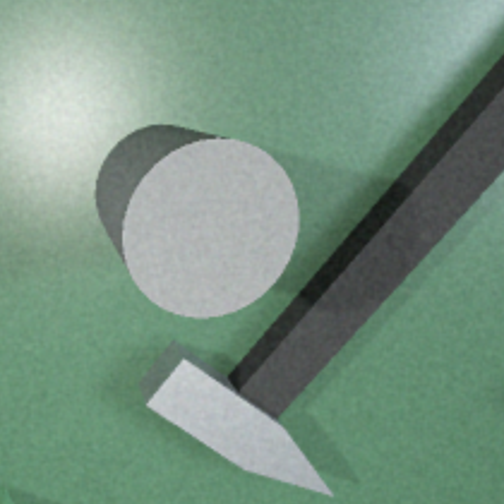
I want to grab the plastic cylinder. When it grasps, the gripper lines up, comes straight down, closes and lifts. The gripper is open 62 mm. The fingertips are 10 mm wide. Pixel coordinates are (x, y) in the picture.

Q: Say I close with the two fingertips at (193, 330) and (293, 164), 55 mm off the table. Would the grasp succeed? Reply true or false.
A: false
